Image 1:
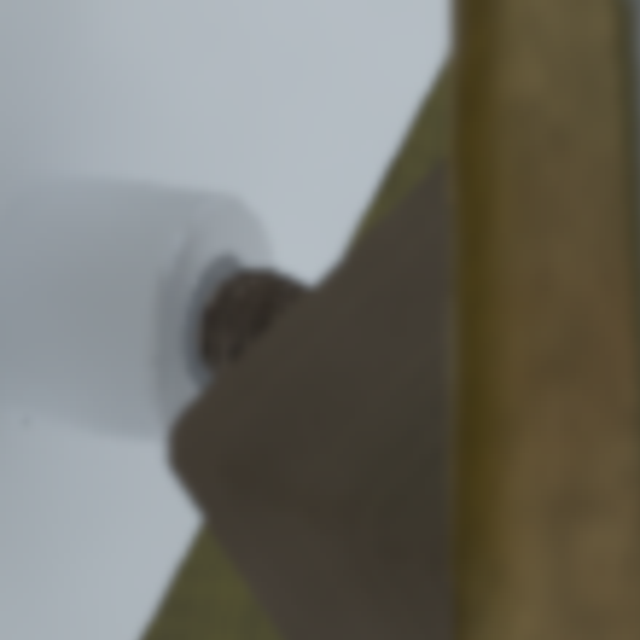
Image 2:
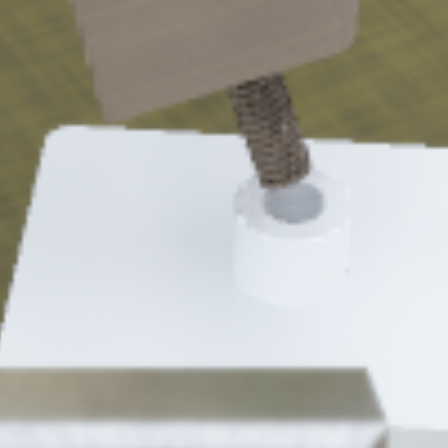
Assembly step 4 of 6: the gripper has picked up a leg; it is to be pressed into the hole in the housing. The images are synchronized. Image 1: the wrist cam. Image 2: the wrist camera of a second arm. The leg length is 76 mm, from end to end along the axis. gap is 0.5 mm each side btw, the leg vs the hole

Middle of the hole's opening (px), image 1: (219, 323)
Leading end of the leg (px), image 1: (243, 323)
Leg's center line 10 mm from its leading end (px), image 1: (350, 370)
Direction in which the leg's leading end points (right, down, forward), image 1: [-0.80, -0.30, 0.52]
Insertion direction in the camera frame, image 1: [-0.97, -0.15, 0.18]
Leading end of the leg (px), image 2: (286, 175)
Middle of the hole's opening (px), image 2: (293, 201)
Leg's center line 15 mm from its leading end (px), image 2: (252, 76)
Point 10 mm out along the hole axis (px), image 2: (297, 142)
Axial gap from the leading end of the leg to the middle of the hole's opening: 0.3 cm
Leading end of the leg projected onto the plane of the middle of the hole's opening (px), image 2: (285, 191)
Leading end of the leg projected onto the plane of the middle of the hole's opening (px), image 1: (202, 316)

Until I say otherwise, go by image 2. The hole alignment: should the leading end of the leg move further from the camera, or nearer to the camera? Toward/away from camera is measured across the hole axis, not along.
Nearer

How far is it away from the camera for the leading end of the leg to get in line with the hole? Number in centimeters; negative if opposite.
-0.2

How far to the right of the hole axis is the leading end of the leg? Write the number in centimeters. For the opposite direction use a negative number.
-0.1

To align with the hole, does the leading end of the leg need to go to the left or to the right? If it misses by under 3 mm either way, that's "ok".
ok

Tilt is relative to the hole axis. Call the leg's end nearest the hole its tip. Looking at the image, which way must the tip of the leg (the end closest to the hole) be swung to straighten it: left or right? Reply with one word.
left

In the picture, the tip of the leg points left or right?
right

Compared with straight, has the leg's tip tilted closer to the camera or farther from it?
Closer to the camera.

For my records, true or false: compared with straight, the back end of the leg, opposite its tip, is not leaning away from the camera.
False
